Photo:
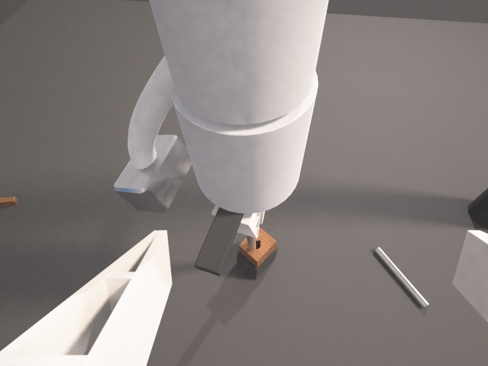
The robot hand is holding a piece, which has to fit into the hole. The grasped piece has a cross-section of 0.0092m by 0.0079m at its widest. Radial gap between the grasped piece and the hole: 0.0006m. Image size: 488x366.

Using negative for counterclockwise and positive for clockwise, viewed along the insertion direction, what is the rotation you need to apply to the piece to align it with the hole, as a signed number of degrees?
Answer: +24.5°

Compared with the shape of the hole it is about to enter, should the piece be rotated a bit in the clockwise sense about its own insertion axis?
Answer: Yes

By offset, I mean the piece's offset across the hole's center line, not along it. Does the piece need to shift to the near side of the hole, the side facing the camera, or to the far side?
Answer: far

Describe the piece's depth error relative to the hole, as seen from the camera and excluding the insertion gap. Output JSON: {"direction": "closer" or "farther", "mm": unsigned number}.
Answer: {"direction": "closer", "mm": 3.0}

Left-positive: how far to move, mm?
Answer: -4.1 mm

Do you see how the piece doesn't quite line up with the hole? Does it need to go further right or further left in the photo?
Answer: It needs to go further right.

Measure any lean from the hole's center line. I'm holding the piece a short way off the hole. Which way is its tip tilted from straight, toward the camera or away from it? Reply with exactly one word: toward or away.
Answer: away

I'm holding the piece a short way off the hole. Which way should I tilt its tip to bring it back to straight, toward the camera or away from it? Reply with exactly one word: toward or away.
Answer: toward

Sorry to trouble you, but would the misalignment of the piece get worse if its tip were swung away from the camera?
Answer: Yes
